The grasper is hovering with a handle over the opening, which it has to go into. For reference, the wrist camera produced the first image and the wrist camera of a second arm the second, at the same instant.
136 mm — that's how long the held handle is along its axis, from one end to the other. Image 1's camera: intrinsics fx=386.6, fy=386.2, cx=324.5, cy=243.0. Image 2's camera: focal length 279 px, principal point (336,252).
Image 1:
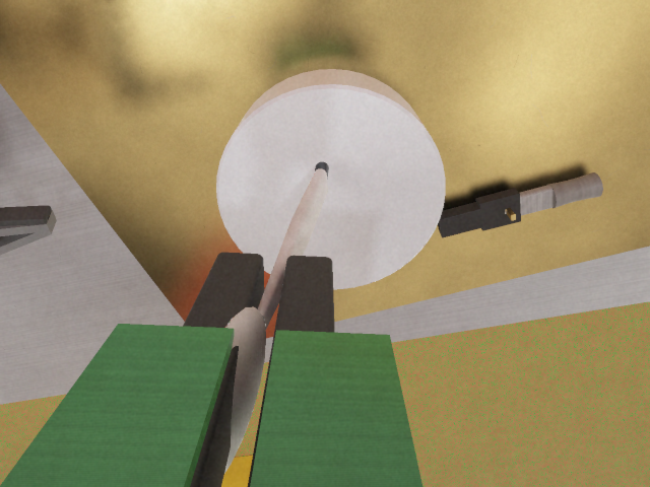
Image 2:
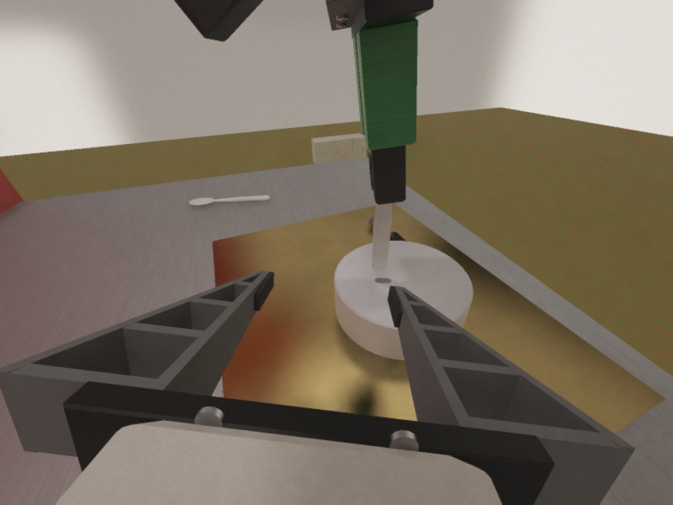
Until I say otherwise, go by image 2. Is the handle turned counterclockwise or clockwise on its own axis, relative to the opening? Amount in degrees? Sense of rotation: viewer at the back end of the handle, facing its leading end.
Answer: Counterclockwise, 13°
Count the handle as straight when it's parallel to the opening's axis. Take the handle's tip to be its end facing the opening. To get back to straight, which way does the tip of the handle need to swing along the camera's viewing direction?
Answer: Toward the camera
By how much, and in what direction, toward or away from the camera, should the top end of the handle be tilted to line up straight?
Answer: 9° away from the camera
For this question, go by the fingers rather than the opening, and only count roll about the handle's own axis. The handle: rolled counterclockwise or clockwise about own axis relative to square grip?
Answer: Counterclockwise
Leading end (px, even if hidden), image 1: (322,178)
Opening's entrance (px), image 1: (321,175)
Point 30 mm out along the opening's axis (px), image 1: (319,204)
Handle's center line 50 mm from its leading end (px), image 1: (299,233)
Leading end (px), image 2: (379,268)
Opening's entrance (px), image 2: (383,280)
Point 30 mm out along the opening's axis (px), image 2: (385,252)
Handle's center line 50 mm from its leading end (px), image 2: (382,221)
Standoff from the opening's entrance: 12.3 mm
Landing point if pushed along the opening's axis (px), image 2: (378,279)
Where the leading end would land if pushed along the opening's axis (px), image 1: (323,168)
